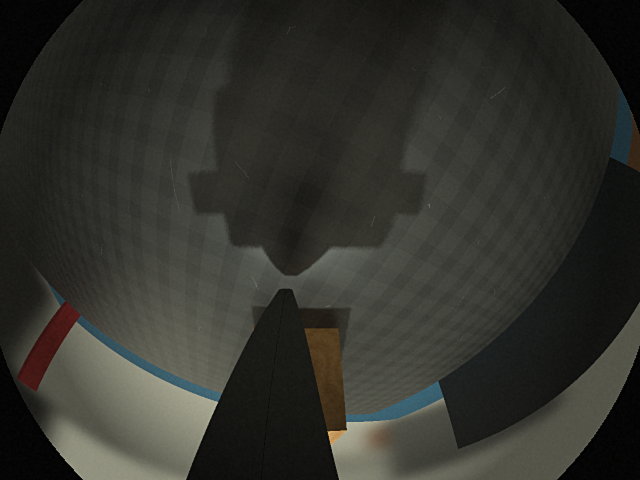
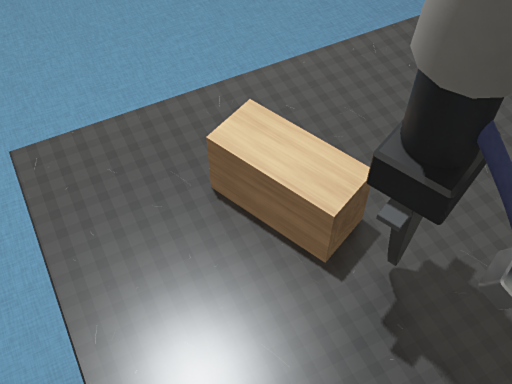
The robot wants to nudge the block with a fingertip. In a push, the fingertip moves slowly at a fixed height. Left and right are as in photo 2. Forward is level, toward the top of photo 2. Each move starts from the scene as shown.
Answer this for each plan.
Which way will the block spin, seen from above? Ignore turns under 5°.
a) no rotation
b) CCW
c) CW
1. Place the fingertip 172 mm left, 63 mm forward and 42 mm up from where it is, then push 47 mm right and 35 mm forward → c
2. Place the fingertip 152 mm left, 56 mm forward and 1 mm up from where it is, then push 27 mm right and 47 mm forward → c
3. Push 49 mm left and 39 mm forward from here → a
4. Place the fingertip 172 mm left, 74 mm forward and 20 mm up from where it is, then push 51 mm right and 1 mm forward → c
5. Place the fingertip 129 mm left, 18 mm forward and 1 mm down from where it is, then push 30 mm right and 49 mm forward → a
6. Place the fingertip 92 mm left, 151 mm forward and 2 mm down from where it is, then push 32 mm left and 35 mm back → b
